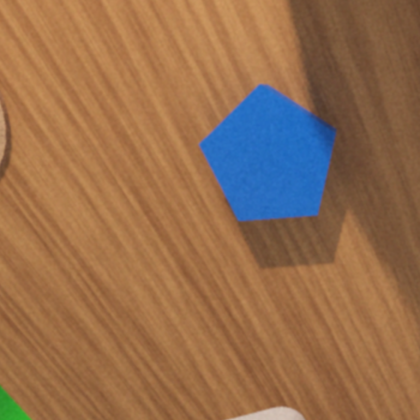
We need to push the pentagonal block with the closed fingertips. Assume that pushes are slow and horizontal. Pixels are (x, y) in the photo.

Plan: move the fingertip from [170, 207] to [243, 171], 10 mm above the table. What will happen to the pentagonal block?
It slides along with almost no turn.
